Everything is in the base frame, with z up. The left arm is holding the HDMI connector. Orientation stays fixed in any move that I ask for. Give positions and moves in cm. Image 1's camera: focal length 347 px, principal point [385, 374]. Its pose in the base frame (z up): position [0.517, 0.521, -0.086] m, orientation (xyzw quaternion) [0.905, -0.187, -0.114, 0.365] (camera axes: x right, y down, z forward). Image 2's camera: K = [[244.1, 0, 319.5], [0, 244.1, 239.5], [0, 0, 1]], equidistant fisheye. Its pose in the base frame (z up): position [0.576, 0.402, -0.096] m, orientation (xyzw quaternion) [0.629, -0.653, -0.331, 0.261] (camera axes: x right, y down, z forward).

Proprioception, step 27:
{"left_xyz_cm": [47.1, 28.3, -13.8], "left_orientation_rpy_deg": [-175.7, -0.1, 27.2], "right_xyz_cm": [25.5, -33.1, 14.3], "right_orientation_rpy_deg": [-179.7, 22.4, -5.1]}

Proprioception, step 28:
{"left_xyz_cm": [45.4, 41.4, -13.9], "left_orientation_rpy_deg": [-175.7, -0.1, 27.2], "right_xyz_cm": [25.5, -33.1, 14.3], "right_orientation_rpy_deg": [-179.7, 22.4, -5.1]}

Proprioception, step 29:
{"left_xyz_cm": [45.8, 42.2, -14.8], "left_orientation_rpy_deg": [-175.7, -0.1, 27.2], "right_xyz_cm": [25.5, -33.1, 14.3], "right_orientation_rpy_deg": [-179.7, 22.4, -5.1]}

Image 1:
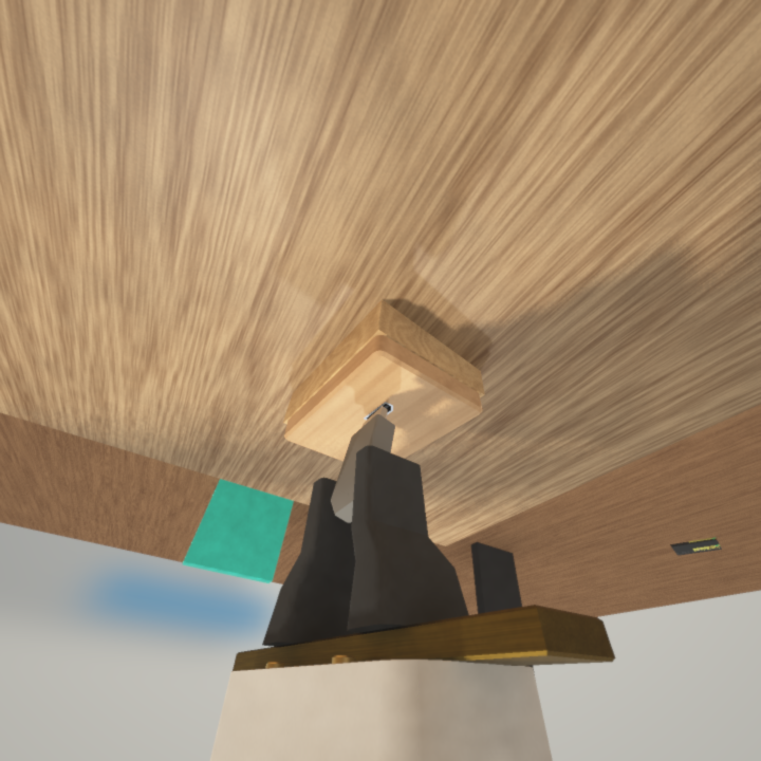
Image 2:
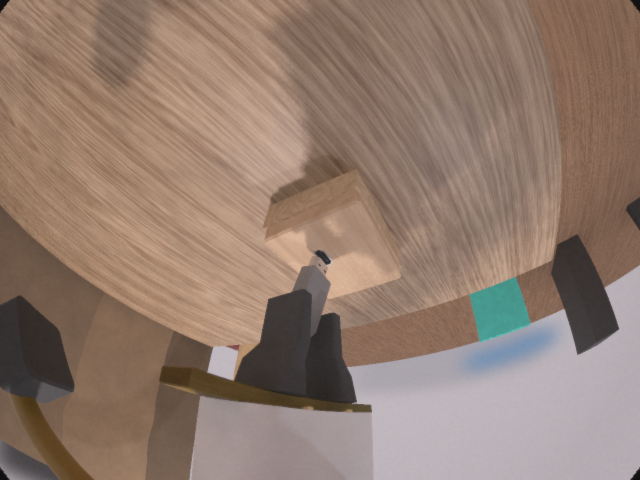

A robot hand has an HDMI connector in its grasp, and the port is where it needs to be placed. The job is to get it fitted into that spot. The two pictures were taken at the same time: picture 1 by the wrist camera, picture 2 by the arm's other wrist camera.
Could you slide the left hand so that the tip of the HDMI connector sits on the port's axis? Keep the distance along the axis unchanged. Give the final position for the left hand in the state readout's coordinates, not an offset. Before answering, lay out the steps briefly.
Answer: Now at [45.8, 42.2, -14.8]
Move by [0.1, -0.2, 0.0]
x: 45.8 + 0.1 = 45.9
y: 42.2 - 0.2 = 42.0
z: -14.8 + 0.0 = -14.8
=> [45.9, 42.0, -14.8]
